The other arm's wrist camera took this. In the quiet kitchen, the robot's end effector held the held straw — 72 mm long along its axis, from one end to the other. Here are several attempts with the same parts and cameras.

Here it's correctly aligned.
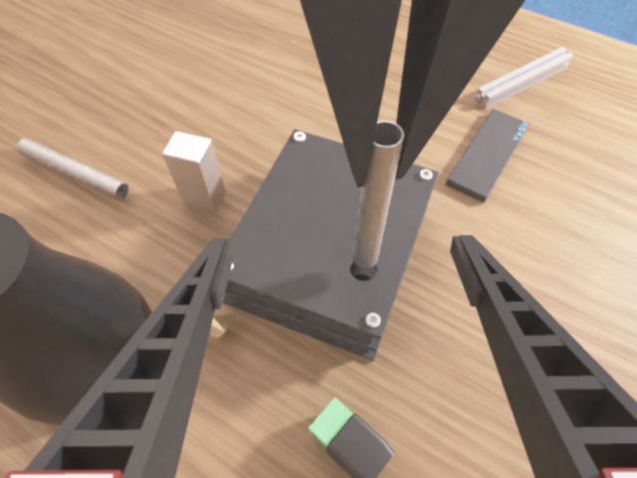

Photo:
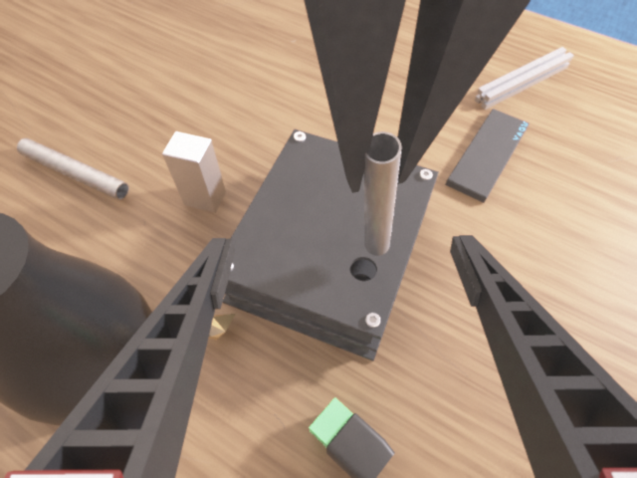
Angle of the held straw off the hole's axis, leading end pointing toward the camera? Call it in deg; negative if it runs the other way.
-10
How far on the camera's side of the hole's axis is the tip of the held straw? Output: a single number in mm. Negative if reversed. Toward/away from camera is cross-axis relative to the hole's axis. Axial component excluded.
-6.0
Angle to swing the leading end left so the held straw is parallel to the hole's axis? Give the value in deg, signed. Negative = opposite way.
3
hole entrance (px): (363, 268)

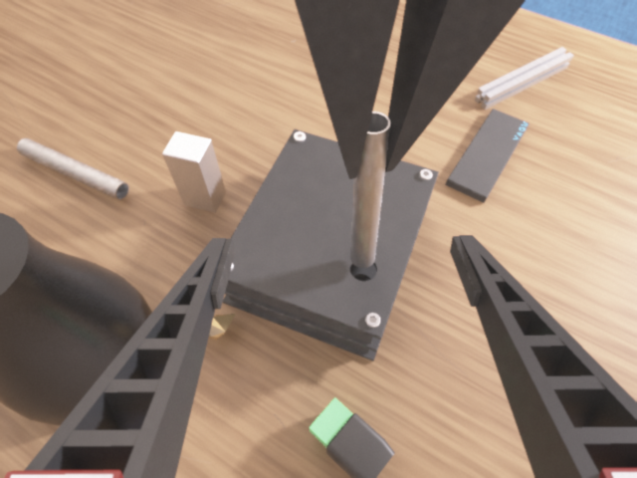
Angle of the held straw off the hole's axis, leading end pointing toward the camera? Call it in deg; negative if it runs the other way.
5
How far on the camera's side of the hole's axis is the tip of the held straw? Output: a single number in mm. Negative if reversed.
-2.2
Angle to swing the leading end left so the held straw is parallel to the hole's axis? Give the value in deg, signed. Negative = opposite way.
3
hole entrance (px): (363, 268)

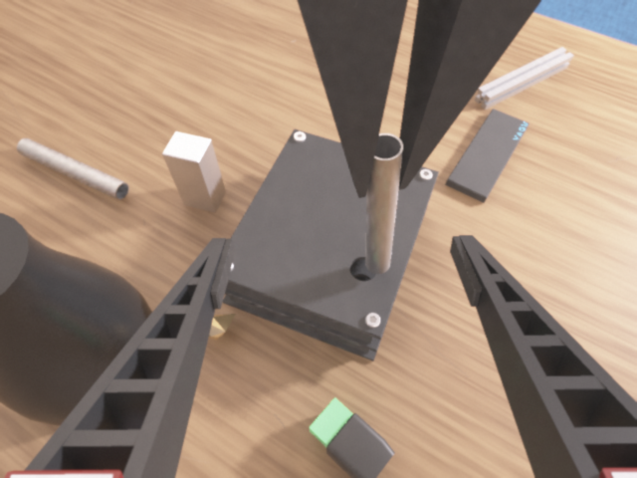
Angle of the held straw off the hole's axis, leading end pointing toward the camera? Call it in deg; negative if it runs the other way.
-1
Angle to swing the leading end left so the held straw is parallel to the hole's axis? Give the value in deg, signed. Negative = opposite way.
4
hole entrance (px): (363, 268)

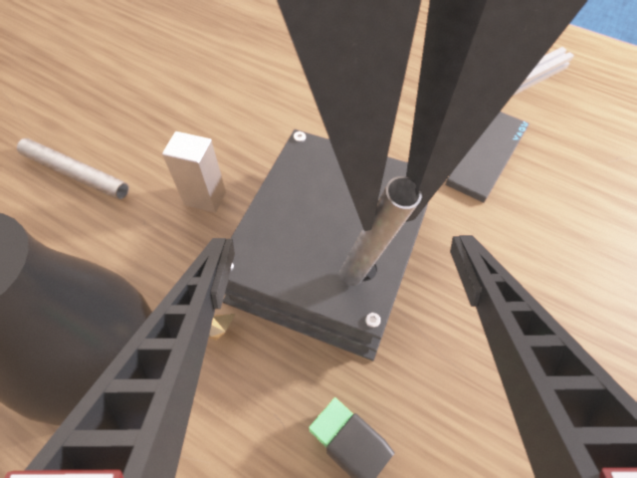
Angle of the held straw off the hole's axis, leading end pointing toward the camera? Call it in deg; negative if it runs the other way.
-7
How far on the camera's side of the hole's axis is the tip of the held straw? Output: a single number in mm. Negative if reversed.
5.4
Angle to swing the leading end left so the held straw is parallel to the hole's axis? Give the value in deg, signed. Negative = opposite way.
-10
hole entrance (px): (363, 268)

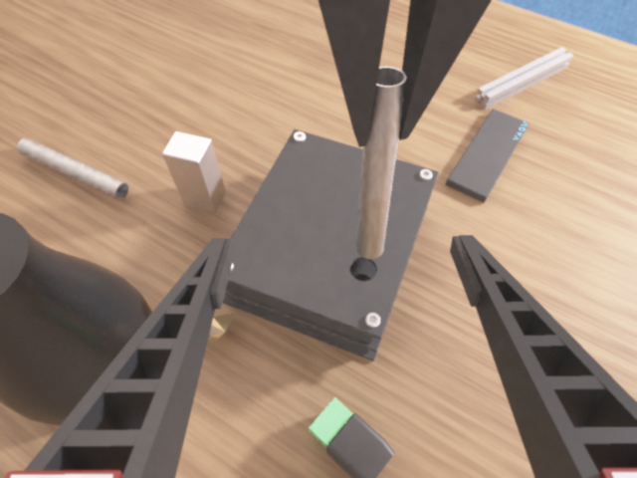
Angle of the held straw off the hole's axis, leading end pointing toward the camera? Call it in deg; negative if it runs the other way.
9
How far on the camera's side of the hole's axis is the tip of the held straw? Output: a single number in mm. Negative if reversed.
3.7
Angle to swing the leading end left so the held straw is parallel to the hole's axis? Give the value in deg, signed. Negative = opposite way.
3
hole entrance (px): (363, 268)

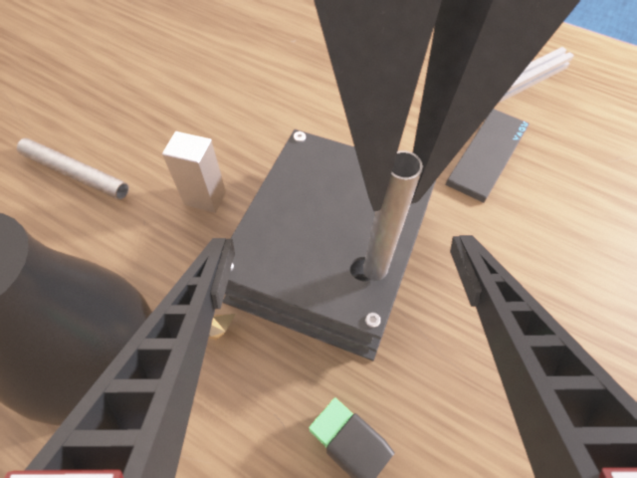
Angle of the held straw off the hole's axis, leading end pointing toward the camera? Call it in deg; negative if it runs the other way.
-3
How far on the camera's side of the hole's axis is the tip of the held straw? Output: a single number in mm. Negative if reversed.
1.2
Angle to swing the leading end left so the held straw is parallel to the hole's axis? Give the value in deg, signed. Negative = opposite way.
-1
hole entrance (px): (363, 268)

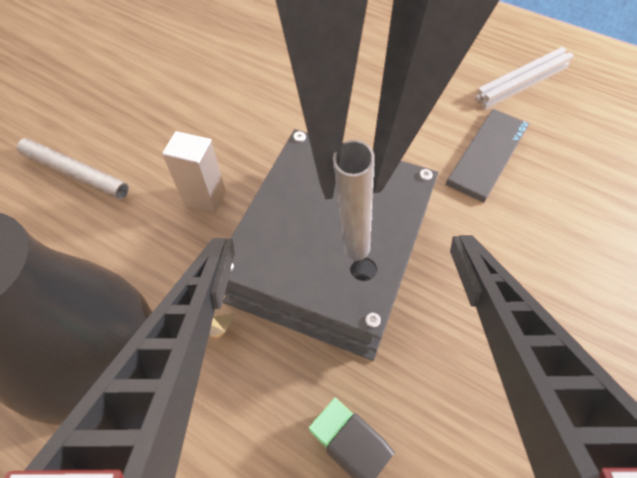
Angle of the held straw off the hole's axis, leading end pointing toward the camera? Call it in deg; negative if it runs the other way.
-12
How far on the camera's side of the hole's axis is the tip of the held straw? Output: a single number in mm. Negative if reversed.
1.7
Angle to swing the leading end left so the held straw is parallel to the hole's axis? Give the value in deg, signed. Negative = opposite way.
3
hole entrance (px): (363, 268)
